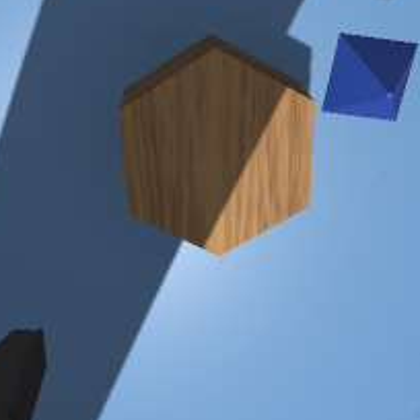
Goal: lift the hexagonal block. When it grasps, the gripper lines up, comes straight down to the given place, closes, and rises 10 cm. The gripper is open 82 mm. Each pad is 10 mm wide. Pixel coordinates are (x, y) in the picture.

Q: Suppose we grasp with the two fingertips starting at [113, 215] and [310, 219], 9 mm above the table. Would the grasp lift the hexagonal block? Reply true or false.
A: false
